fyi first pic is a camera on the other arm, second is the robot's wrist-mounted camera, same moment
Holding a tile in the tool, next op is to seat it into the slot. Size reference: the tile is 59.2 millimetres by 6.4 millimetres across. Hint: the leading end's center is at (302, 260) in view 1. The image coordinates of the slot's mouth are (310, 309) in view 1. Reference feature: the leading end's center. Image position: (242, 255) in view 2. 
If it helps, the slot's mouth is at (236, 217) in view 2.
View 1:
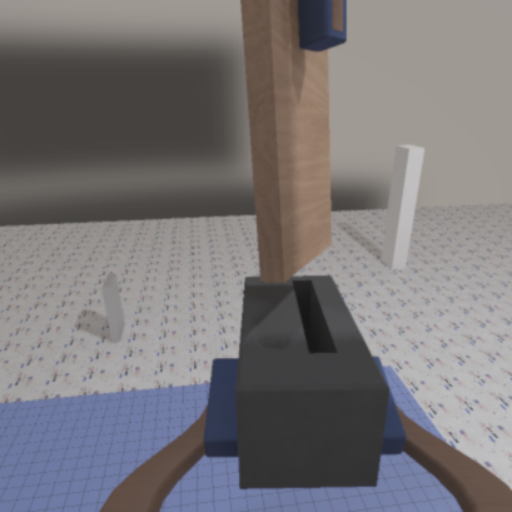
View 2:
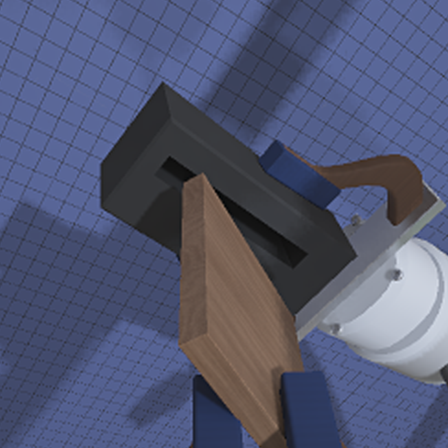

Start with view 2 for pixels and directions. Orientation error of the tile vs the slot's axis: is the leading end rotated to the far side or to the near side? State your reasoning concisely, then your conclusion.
If it were straight, the tile would be seen about 35° from end-on
It's seen about 32° from end-on
Its rear end leans 35 - 32 = 3° to the near side, so its leading end points to the far side
Answer: far side
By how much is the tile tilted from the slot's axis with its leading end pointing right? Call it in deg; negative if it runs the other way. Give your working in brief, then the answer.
Leading end at (242, 255)
50 mm back along its center line: (255, 365)
If it were straight, that would be at (278, 367)
The difference has a component of 21.4 px left
At about 4.12 px/mm, that's 21.4 / 4.12 = 5.2 mm
Its rear end leans asin(5.2 / 50) = 6° that way, so its leading end points right
Answer: 6
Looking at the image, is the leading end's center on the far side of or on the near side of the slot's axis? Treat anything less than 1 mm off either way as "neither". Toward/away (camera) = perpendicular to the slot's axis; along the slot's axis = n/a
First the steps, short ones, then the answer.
View 2: leading end at (242, 255), slot at (236, 217)
View 1: leading end at (302, 260), slot at (310, 309)
Let g be the gap along the axis, d the offset away from view 2's camera, and s the offset to the right in view 2
s ≈ -1.9 mm
In view 2 it looks 11.6 mm out along the axis: 0.52 g + 0.85 d + 0.01 s = 11.6
In view 1 it looks 15.3 mm out along the axis: 0.92 g - 0.35 d - 0.17 s = 15.3
Solving: g = 17.4 mm, d = 3.0 mm
Answer: far side
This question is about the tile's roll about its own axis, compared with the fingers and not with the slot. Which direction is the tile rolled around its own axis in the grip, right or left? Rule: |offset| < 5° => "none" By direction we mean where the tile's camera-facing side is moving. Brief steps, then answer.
Across its leading end, its midline runs from (233, 260) to (252, 251)
Square in the fingers, that would run from (232, 255) to (253, 255)
So it's rolled about 29° left
Answer: left
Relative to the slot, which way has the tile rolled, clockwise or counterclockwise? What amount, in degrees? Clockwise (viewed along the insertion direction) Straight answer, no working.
21° clockwise
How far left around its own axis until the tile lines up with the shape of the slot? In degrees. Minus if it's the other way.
21
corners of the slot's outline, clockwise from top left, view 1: (291, 280), (311, 280), (337, 353), (308, 353)
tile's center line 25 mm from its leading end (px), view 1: (299, 176)
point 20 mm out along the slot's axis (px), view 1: (312, 250)
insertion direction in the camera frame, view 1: [0.01, 0.91, 0.40]
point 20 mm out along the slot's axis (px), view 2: (247, 250)
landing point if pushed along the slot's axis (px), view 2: (233, 226)
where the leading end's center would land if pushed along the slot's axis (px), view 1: (301, 311)
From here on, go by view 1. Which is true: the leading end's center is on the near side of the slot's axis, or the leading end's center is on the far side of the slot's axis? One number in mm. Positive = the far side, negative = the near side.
-1.8
